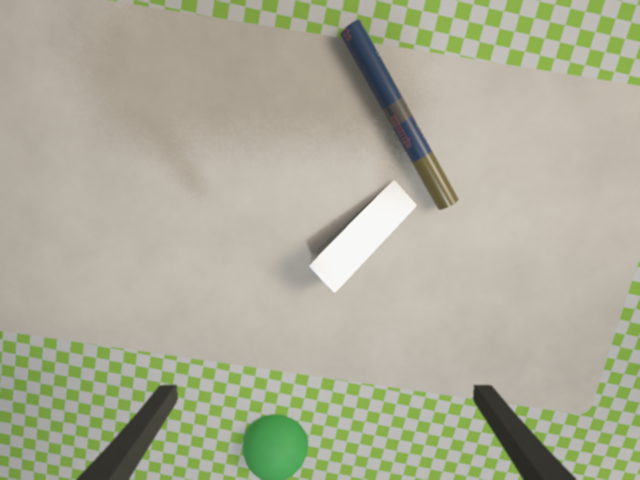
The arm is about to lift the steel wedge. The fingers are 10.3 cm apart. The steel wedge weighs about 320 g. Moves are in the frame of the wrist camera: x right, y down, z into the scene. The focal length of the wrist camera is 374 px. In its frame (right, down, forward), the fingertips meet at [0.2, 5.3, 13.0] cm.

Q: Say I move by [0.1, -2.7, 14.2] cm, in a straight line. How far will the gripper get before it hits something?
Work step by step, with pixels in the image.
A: Path of the gripper's tip: [324, 391] to [324, 275]
Height above the table: 16.4 cm to 2.0 cm
Nothing is in the way.
Answer: All the way

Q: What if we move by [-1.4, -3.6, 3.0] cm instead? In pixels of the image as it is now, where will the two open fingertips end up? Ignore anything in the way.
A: [172, 279] and [412, 278]

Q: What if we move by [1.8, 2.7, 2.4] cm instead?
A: [242, 432] and [492, 432]
